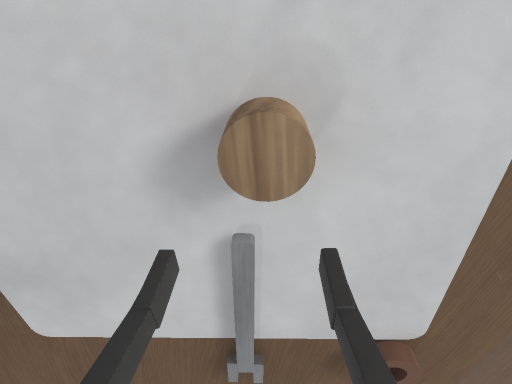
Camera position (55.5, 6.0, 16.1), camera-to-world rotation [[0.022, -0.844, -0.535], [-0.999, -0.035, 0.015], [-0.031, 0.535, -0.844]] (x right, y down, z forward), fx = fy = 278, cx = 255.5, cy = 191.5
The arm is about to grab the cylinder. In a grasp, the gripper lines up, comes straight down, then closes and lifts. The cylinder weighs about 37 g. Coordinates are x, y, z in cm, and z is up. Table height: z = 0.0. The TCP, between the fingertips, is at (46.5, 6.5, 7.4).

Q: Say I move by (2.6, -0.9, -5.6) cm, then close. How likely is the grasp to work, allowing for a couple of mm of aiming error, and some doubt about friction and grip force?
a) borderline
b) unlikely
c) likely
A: c

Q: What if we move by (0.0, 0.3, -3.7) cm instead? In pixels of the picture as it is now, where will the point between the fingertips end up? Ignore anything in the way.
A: (245, 209)

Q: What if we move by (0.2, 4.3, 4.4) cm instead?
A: (96, 359)

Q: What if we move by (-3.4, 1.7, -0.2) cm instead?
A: (213, 303)

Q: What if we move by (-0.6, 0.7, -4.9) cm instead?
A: (240, 206)
